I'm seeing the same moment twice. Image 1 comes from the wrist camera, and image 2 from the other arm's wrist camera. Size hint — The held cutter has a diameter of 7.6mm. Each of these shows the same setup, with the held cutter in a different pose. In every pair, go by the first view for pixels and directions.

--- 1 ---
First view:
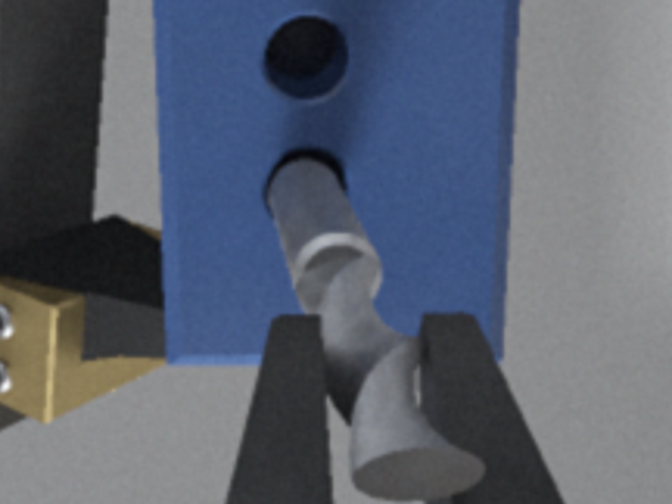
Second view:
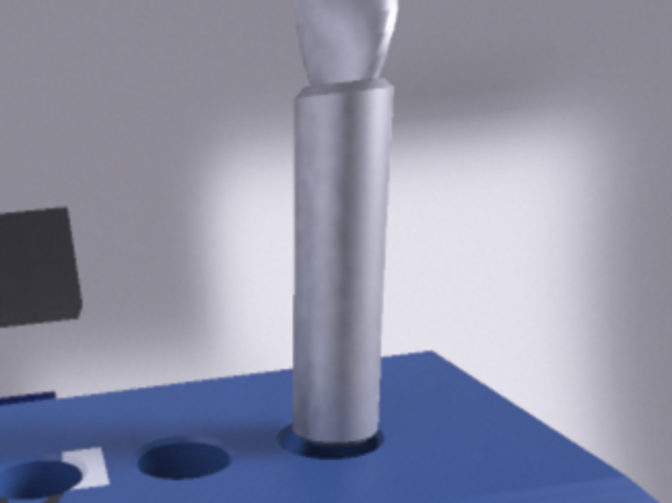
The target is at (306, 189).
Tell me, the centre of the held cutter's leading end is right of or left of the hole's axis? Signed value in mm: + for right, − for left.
0
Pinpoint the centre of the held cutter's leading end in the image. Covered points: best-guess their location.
(303, 193)
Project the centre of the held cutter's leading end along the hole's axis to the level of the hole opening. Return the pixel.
(303, 192)
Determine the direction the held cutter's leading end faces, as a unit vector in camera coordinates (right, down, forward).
[0.03, -0.32, 0.95]
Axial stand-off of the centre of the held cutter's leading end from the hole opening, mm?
0 mm

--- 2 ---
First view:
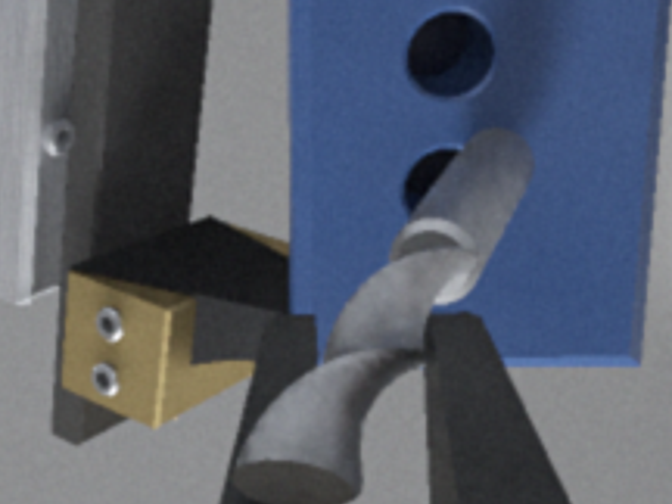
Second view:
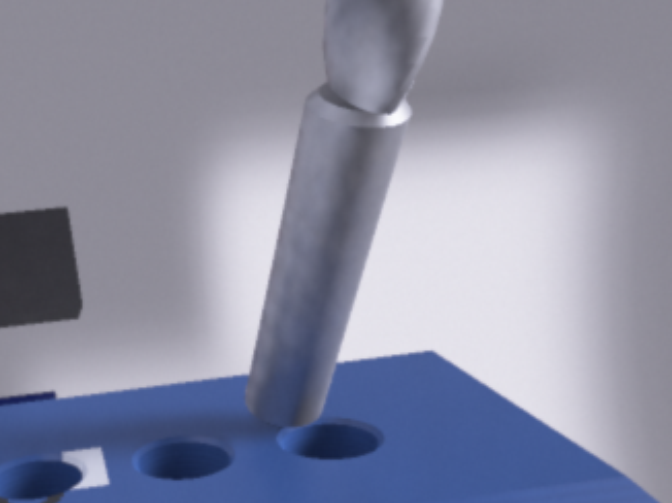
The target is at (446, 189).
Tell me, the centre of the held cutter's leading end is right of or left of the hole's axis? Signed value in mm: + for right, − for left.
5
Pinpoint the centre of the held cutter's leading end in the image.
(497, 161)
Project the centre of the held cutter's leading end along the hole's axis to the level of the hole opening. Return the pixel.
(494, 158)
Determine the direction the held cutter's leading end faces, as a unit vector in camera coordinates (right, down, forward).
[0.42, -0.38, 0.82]
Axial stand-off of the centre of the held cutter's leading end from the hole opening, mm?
2 mm

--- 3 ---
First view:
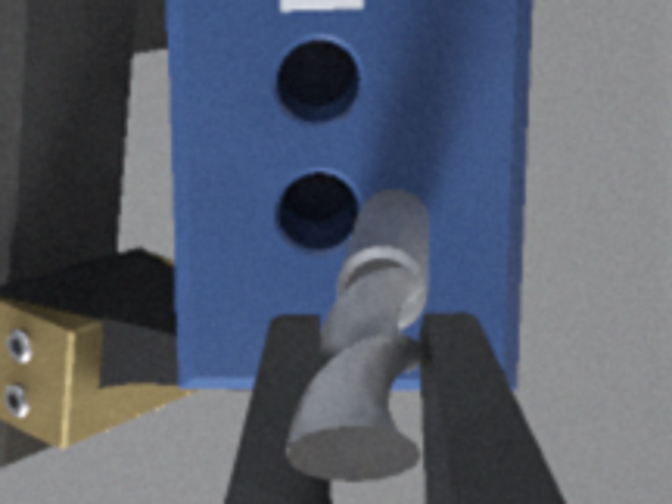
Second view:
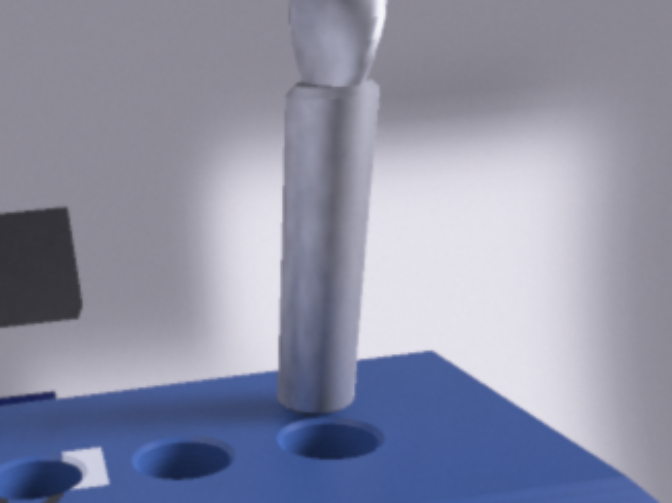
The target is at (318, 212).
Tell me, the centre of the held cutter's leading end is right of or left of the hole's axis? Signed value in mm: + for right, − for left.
8
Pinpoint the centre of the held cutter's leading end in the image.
(393, 222)
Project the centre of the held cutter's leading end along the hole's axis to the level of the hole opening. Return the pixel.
(393, 222)
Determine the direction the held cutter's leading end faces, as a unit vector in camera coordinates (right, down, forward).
[0.23, -0.26, 0.94]
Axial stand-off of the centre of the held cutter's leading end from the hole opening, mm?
0 mm

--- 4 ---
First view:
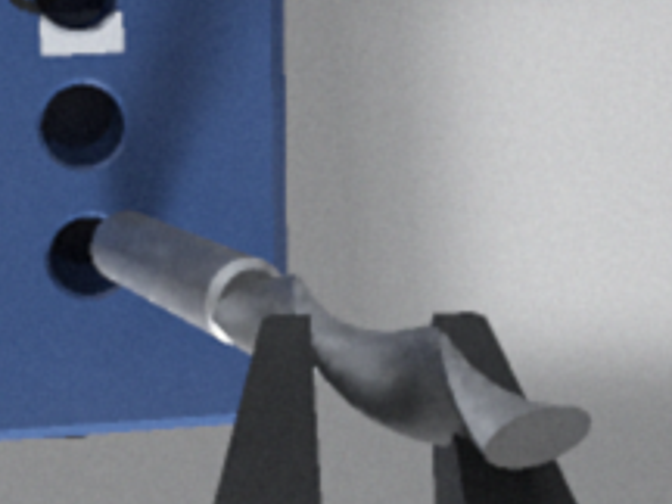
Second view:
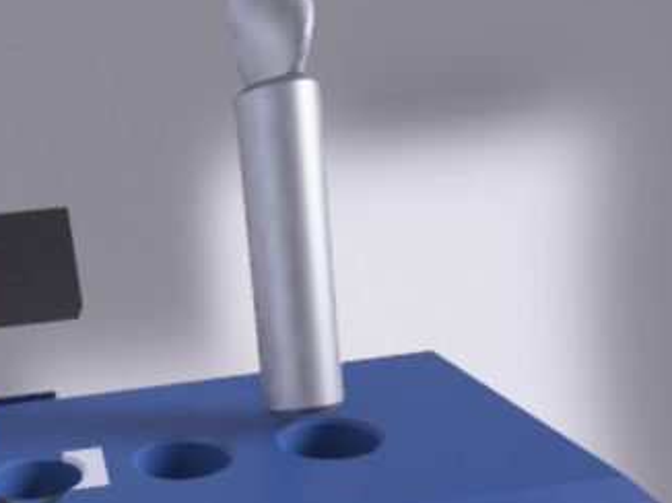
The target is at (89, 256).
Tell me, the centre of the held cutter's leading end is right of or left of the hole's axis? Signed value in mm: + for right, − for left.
3
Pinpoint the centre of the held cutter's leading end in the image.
(123, 244)
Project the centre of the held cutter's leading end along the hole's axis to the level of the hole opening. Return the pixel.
(122, 242)
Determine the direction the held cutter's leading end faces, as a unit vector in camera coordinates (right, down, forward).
[-0.37, -0.21, 0.91]
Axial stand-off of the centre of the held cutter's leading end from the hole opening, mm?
1 mm
